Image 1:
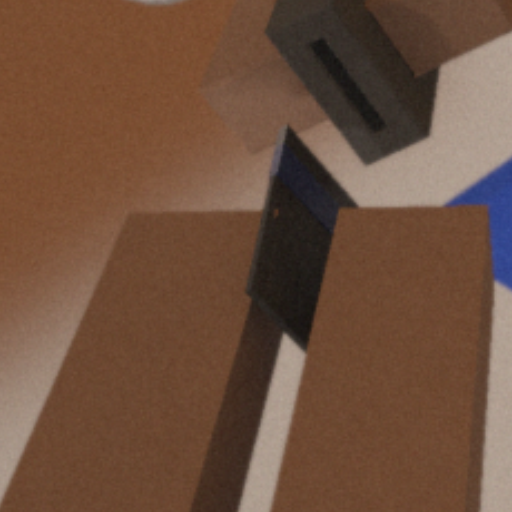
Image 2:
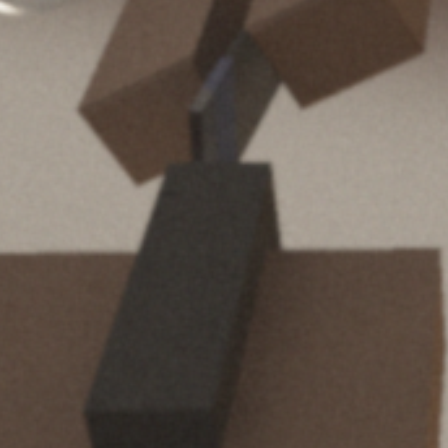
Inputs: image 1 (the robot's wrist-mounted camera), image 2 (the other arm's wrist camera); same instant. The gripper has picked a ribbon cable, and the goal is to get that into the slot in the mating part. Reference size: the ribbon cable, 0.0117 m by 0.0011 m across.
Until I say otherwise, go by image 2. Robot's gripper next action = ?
Swing the ribbon cable's tail end 7.1 deg left, pivoting on its tip. Turn it 4.3 deg clockwise, as seen from its tail end. Shift the ribbon cable 4.9 mm right and 1.3 mm farther from the camera. Then slide it straight in.

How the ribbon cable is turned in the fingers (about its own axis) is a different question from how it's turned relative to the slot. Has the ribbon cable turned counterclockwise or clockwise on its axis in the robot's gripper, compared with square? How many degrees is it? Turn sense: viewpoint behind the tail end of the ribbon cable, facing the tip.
31.2 deg counterclockwise

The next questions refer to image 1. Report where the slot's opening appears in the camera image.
[348, 88]

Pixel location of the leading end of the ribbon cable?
[319, 168]

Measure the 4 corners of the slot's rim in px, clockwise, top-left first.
[308, 46], [322, 39], [387, 128], [374, 135]

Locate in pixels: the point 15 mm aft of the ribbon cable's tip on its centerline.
[307, 246]

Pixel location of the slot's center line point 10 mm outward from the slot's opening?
[335, 140]

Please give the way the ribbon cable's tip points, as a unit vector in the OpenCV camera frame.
[-0.10, -0.50, 0.86]

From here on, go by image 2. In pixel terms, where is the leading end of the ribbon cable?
[197, 170]

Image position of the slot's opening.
[234, 255]

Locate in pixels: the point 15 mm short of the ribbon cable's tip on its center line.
[244, 90]

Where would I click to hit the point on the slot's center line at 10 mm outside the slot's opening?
[251, 188]

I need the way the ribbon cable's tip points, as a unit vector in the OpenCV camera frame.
[-0.12, 0.52, -0.84]

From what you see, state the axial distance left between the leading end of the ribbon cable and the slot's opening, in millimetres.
8.5

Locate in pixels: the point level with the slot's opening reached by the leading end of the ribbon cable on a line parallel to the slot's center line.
[180, 227]

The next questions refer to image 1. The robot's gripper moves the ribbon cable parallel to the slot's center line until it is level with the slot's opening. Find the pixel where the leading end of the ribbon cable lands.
[331, 124]

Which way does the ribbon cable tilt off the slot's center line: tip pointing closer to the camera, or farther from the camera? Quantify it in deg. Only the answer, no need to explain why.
6.6 deg farther

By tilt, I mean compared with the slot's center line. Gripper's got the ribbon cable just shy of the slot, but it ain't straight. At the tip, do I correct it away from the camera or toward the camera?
Toward
